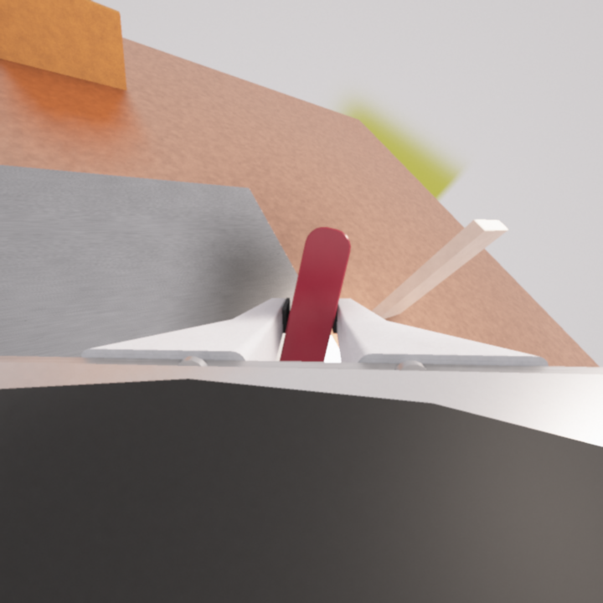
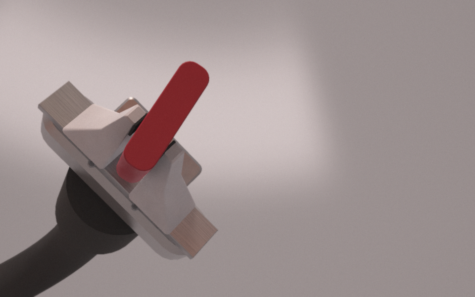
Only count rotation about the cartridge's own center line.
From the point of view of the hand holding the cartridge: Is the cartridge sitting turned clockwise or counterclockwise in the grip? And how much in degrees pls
Clockwise, 13 degrees
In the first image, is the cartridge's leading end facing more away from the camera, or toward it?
Away
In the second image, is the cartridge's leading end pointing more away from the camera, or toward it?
Toward
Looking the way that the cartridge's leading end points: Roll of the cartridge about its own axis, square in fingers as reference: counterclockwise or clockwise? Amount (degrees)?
Clockwise, 13 degrees
